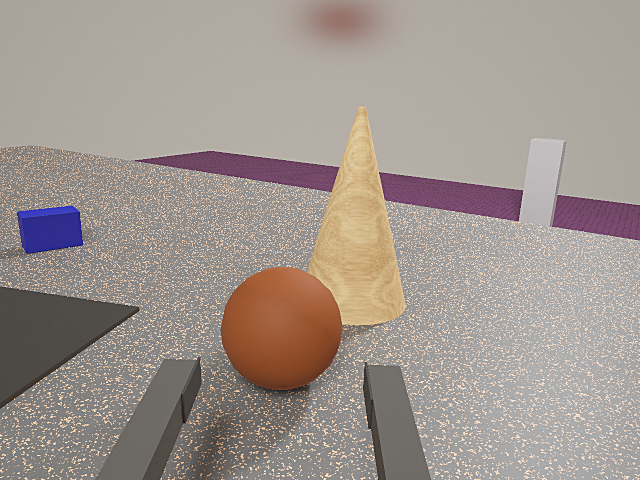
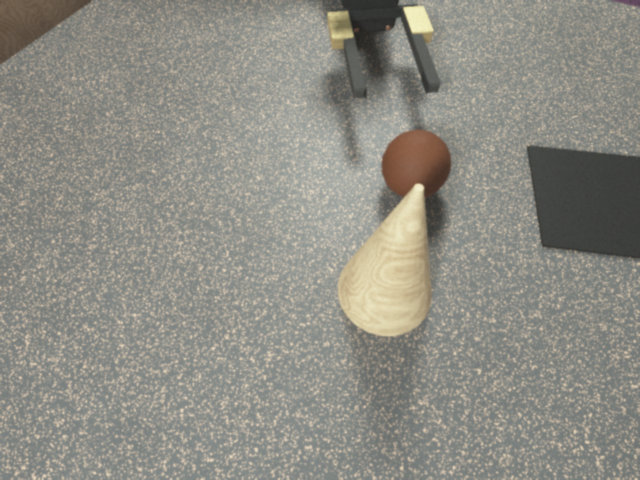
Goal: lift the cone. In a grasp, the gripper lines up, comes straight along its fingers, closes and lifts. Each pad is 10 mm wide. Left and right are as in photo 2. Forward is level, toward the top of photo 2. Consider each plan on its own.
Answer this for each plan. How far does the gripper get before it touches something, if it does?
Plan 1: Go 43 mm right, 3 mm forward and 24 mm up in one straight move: All the way
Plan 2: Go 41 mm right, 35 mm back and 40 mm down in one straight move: About 26 mm
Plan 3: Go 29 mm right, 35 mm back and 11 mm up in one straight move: All the way
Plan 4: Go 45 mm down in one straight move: About 16 mm
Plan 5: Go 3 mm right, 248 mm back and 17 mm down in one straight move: About 49 mm
